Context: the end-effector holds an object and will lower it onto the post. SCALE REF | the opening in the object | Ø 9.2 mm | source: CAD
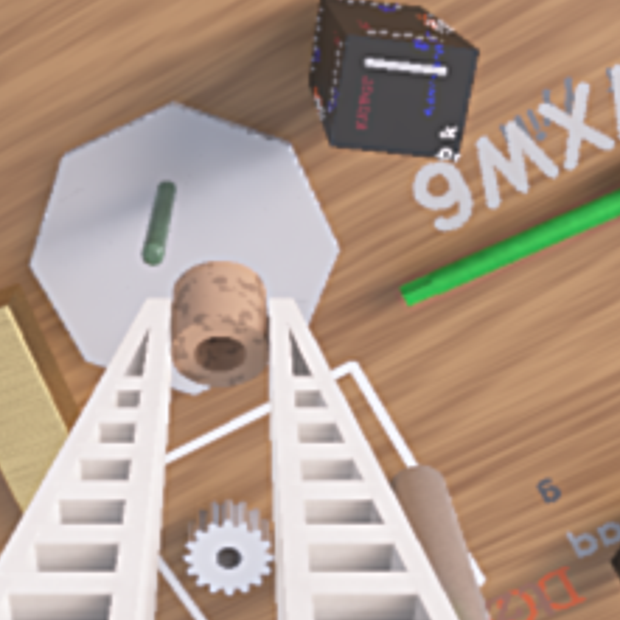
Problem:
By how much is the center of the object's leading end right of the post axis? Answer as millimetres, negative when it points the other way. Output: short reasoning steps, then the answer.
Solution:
Leading end at [219, 294], post at [152, 256]
Gap along the axis ≈ 70.2 mm
Pushed straight on, it lands at [223, 182]
Its miss has a component of 60.4 px right
Scale that way ≈ 3.97 px/mm
Offset = 60.4 / 3.97 = 15.2 mm
Final answer: 15.2
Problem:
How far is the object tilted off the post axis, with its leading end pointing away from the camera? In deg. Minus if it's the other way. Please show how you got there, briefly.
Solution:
If it were straight, the object would be seen about 23° from end-on
It's seen about 44° from end-on
Its rear end leans 44 - 23 = 21° away from the camera, so its leading end points toward the camera
Final answer: -21
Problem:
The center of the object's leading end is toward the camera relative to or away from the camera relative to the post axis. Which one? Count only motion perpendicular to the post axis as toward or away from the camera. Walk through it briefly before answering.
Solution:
Leading end at [219, 294], post at [152, 256]
Gap along the axis ≈ 70.2 mm
Pushed straight on, it lands at [223, 182]
Its miss has a component of 83.4 px toward the camera
Scale that way ≈ 3.74 px/mm
Offset = 83.4 / 3.74 = 22.3 mm
Final answer: Toward
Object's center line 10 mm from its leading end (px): [219, 333]
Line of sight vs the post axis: 22°
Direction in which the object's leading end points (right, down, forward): [-0.03, -0.66, 0.75]
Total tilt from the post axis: 21°
